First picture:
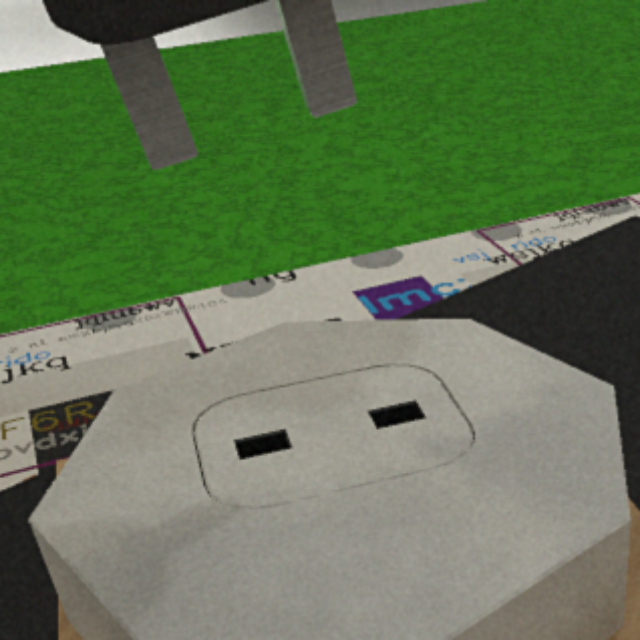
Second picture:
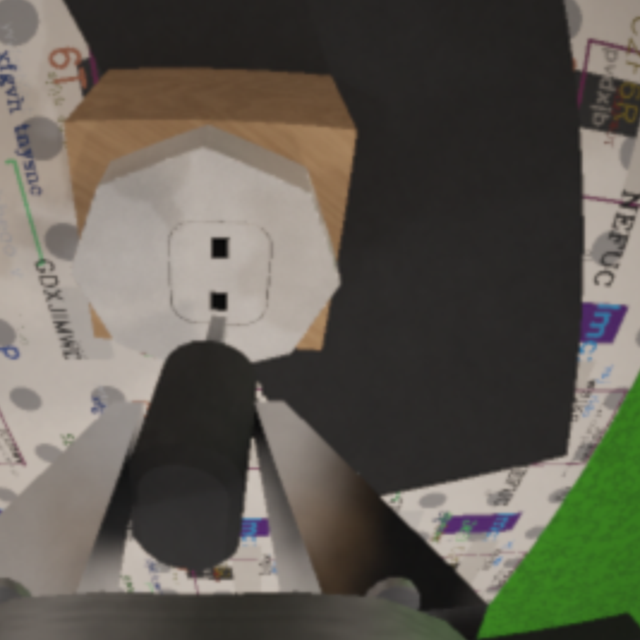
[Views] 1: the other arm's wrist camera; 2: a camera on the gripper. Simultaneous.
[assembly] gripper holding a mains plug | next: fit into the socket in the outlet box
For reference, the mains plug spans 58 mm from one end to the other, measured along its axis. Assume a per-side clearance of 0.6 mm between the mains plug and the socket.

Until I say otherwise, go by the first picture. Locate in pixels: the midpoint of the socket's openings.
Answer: (330, 429)
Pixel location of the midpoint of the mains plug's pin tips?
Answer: (254, 133)
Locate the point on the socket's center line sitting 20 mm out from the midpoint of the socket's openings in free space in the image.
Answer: (314, 316)
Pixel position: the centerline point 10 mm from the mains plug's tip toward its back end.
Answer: (228, 57)
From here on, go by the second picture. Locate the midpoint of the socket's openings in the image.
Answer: (219, 275)
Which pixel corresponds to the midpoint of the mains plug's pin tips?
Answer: (217, 360)
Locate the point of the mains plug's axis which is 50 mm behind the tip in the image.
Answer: (189, 492)
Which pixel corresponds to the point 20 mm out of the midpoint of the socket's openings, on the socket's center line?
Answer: (215, 311)
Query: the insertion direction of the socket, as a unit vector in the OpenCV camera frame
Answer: [0.08, -0.73, 0.67]
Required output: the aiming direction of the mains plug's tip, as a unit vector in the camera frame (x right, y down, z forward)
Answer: [0.14, -0.61, 0.78]
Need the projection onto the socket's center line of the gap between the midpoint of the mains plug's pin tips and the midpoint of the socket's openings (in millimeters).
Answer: 46.8 mm
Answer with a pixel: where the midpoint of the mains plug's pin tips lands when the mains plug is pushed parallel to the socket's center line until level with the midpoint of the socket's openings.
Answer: (225, 266)
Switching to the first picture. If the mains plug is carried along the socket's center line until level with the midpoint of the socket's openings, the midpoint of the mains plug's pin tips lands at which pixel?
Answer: (304, 428)
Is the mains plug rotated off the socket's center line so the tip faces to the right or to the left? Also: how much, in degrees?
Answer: right, 8.9°
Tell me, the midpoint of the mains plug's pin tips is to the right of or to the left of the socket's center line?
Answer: left
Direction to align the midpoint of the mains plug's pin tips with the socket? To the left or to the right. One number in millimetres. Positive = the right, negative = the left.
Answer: +4.2
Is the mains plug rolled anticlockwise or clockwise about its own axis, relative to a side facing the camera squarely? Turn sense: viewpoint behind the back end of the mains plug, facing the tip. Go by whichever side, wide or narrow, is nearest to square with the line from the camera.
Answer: anticlockwise
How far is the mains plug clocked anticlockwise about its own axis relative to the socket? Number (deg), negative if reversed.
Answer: 0.0
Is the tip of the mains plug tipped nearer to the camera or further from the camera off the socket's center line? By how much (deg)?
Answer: further, 4.9°
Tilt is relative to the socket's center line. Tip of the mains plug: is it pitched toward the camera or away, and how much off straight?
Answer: Away, 4.9°
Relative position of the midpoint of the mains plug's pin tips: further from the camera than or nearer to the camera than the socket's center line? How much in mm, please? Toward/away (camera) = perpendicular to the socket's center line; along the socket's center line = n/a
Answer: further, 1.4 mm
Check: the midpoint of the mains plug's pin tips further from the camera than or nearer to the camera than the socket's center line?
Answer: further
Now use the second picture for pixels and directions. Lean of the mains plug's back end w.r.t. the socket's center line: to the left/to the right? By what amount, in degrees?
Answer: left, 4.1°
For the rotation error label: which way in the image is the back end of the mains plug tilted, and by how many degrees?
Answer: Left, 4.1°
